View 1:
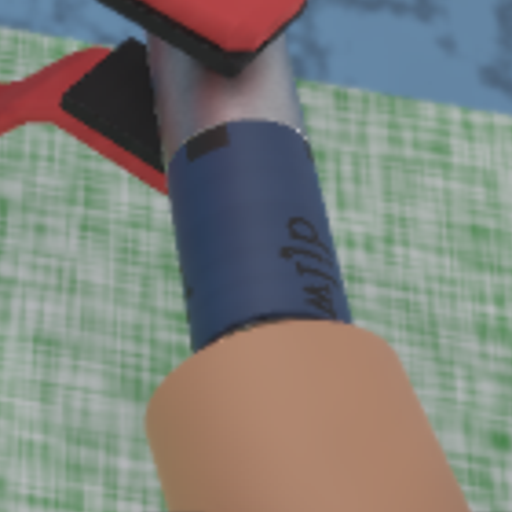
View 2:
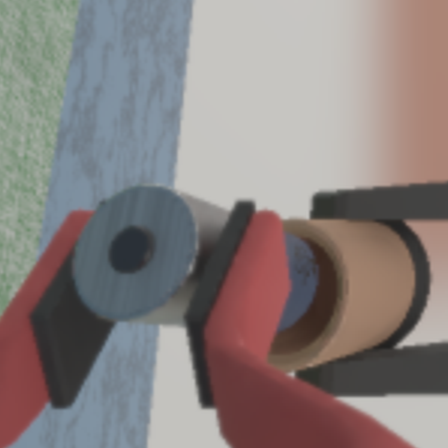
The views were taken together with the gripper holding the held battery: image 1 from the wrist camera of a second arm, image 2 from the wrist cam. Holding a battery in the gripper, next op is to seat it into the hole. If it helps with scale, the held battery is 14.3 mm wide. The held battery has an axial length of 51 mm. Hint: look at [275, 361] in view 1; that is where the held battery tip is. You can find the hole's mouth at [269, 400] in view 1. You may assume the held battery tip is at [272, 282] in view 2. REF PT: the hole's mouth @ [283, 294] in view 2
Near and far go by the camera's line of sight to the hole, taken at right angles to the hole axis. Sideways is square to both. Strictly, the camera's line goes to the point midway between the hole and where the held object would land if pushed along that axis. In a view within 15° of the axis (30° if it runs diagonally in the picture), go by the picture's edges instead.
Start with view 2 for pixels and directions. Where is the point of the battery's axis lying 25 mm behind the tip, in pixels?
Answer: [214, 268]
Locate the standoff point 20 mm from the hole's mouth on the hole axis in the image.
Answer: [225, 302]
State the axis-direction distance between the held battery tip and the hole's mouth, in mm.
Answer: 4.7
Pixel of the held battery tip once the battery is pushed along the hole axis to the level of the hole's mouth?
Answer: [285, 281]
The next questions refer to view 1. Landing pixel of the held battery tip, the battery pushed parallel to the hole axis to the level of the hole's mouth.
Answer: [290, 400]
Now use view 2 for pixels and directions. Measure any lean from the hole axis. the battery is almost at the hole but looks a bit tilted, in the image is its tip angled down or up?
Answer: its tip is angled down.
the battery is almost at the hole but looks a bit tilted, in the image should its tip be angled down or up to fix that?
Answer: its tip should be angled up.
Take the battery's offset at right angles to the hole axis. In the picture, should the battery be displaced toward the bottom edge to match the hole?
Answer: Yes
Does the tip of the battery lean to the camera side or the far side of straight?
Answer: It leans to the far side, by 6°.
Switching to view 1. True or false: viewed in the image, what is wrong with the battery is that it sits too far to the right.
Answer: True
